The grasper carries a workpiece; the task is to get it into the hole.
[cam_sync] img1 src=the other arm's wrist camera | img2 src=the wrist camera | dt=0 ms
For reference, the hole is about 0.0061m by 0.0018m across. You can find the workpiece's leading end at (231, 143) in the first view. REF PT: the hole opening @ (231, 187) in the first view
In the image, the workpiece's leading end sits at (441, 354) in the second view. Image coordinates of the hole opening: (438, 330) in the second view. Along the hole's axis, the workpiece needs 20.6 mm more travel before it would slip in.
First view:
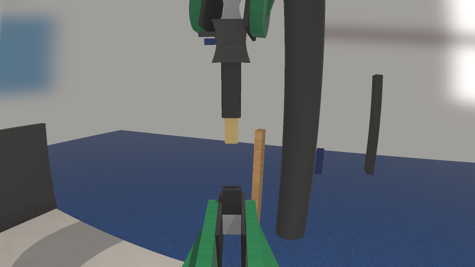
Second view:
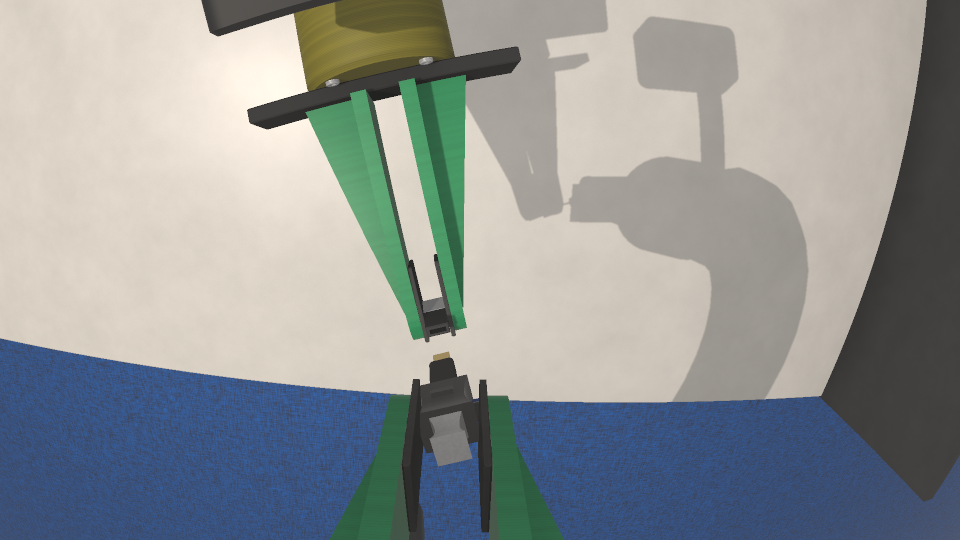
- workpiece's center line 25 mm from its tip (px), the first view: (231, 83)
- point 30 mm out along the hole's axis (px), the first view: (231, 120)
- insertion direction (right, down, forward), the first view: [0.00, 0.99, 0.17]
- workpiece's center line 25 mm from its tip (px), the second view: (444, 385)
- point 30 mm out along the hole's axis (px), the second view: (445, 374)
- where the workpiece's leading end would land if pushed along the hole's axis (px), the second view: (436, 326)
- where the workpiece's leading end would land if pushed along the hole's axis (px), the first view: (231, 188)

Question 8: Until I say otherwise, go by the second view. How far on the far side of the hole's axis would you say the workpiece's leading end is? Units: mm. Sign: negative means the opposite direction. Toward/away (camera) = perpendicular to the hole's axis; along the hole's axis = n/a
-1.8

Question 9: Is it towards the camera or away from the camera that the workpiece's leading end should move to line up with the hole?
away

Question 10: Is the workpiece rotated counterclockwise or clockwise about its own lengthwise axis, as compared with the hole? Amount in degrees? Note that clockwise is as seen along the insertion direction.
counterclockwise, 1°

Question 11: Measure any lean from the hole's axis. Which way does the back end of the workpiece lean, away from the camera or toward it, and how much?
Toward the camera, 10 degrees.

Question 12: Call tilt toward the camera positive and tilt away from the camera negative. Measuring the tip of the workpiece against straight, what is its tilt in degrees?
-10°

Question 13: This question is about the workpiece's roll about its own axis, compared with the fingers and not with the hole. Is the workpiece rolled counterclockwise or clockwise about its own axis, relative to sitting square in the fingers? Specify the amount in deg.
counterclockwise, 13°

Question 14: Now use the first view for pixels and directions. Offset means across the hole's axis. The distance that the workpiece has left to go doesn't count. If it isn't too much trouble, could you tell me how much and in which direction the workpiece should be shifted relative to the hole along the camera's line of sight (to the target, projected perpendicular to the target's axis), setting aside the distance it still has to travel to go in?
1.8 mm away from the camera

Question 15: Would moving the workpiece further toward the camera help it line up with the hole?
No
